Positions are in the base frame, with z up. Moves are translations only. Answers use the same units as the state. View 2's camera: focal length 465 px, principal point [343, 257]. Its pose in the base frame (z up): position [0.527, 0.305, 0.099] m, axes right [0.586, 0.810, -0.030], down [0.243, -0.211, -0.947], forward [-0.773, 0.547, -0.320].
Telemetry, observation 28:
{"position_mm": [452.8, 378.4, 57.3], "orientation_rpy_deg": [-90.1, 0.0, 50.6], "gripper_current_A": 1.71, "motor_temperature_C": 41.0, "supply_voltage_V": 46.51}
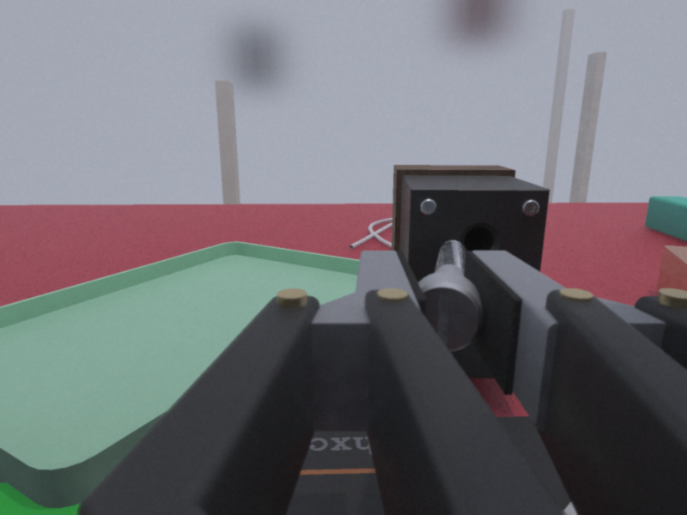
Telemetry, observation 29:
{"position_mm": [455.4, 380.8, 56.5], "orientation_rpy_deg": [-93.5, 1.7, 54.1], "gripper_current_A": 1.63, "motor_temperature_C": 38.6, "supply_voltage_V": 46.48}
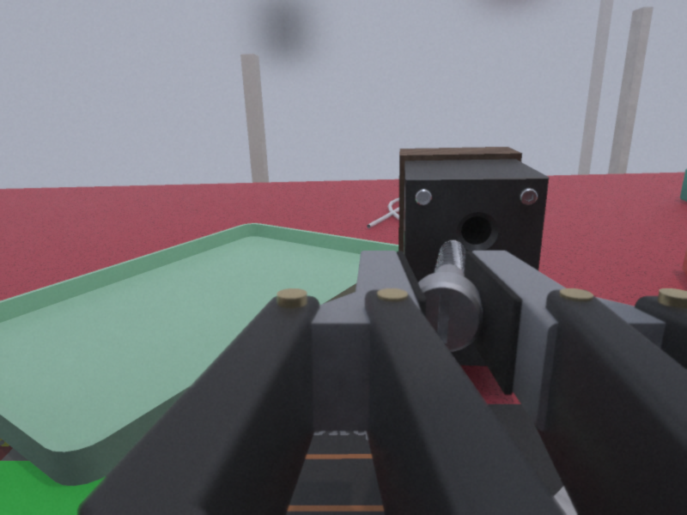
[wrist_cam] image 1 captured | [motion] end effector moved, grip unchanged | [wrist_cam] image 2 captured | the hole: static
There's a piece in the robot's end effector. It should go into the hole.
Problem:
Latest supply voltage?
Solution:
46.48 V

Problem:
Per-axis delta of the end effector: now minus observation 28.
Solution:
[2.6, 2.4, -0.8]

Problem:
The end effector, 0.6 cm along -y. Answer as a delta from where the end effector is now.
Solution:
[0.0, -6.0, 0.0]
